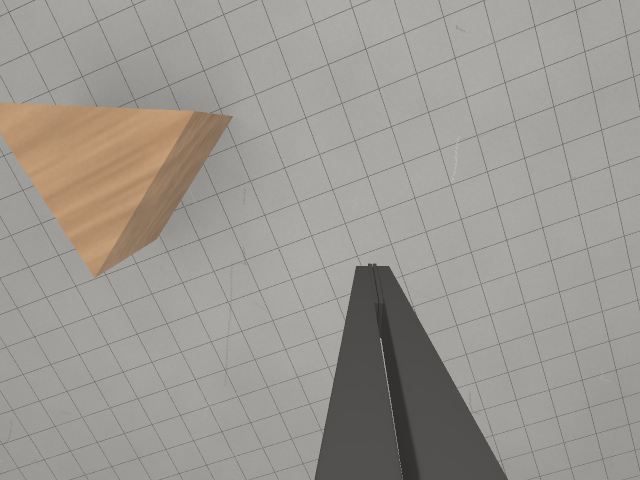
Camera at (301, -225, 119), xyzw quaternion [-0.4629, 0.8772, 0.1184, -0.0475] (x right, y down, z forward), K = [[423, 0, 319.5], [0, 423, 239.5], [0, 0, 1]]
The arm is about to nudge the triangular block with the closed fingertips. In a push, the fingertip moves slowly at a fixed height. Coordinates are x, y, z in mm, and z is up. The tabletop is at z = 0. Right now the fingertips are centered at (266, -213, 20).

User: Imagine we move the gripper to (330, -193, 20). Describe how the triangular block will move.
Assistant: It slides, and turns counterclockwise by about 45° (seen from above).

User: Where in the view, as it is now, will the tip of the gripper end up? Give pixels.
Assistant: (141, 104)

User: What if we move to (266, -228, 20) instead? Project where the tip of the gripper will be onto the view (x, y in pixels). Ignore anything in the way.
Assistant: (422, 247)

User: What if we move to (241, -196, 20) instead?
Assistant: (368, 387)

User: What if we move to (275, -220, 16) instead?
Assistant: (373, 230)

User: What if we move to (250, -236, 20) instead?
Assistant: (485, 280)

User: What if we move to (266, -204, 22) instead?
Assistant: (342, 301)
